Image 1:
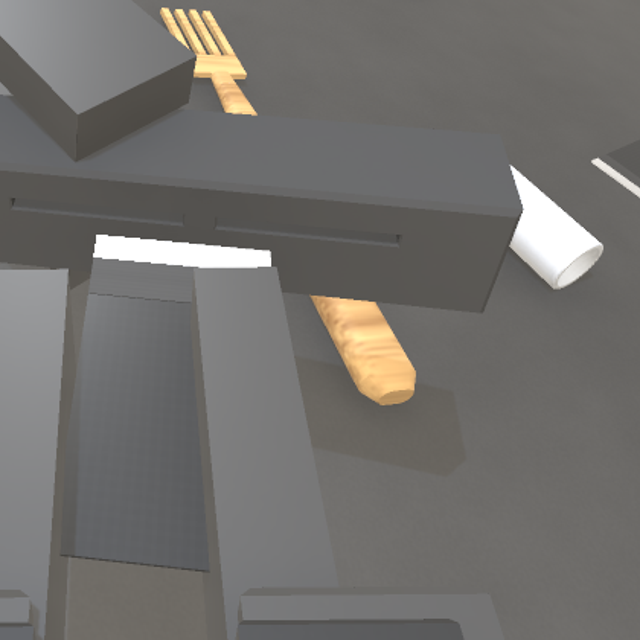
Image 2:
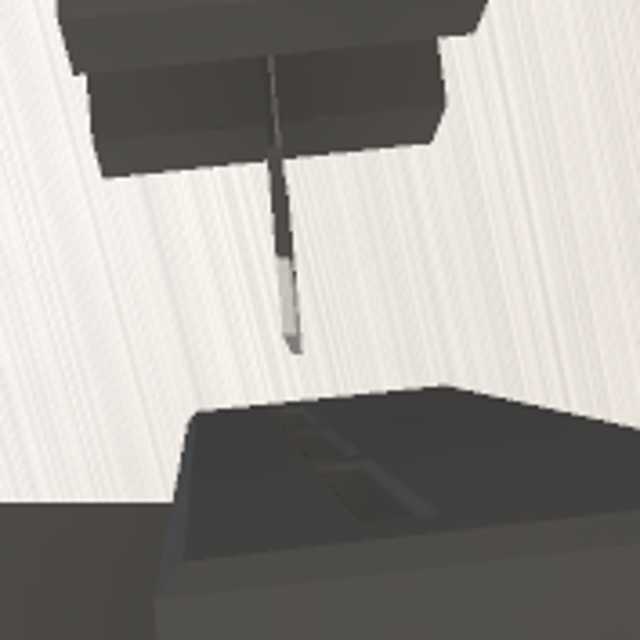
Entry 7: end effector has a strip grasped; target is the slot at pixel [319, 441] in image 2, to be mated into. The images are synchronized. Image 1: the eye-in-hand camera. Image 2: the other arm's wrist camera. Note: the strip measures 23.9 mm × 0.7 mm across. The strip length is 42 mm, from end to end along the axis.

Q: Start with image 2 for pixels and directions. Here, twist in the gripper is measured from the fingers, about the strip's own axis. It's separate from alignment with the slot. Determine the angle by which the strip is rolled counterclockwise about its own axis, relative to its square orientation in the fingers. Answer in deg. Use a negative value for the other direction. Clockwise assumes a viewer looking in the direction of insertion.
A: -3
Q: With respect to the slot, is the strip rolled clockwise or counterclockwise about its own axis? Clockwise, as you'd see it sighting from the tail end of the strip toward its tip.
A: Clockwise
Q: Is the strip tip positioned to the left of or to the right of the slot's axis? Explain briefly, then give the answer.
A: Tip at (293,345), slot at (319,441)
Gap along the axis ≈ 4.9 mm
Pushed straight in, it lands at (301,429)
Its miss has a component of 17.1 px left
Scale that way ≈ 18.29 px/mm
Offset = 17.1 / 18.29 = 0.9 mm
Final answer: Left
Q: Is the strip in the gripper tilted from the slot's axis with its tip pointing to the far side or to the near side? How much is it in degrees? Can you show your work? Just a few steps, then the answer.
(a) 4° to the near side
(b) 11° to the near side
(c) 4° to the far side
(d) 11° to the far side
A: If it were straight, the strip would be seen about 89° from end-on
It's seen about 93° from end-on
Its tail end leans 93 - 89 = 4° to the far side, so its tip points to the near side
Final answer: a
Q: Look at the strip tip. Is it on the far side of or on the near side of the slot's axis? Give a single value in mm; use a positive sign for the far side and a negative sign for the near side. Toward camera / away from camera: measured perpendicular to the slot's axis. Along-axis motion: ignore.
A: 13.0
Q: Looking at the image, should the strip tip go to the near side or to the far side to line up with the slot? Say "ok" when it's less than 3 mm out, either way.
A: Near side
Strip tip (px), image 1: (183,244)
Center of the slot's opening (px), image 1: (95,211)
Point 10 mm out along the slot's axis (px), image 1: (83,264)
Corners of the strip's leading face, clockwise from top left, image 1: (99,235), (268,250), (267,254), (99,238)
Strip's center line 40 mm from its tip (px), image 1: (171,546)
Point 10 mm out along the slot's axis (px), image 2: (301,247)
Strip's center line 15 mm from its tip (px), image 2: (271,93)
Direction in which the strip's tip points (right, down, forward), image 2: [0.10, 0.98, -0.18]
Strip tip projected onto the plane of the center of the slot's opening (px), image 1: (186,218)
